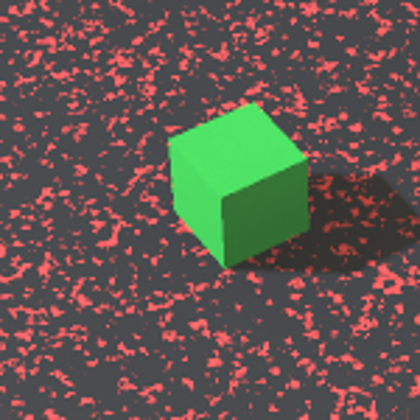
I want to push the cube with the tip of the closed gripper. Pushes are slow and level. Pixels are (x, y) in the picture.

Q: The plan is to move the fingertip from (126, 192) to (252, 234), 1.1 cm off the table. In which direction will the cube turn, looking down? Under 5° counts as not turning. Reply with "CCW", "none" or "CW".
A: CCW
